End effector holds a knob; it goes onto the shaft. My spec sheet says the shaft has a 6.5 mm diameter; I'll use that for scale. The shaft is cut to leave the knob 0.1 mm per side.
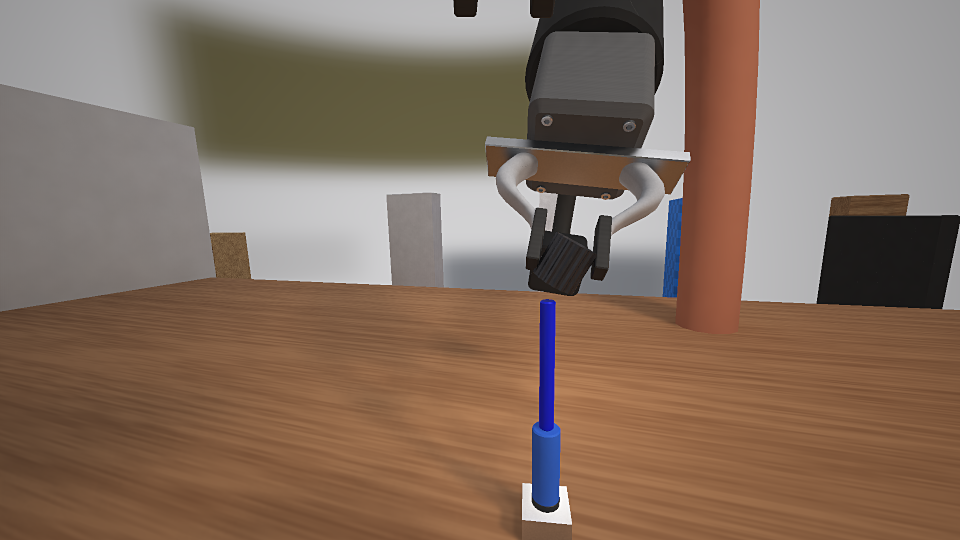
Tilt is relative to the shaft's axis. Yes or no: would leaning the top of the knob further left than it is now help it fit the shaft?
yes

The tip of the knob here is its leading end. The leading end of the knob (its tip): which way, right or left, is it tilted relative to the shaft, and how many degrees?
Left, 30°

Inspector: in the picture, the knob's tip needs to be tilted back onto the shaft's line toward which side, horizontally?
Right

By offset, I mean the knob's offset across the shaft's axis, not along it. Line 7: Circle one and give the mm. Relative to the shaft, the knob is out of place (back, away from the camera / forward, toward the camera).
Back, away from the camera, 3.9 mm

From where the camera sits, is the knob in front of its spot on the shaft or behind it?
behind

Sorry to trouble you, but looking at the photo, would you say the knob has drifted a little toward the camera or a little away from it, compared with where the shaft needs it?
away

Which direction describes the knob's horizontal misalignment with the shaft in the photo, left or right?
Right
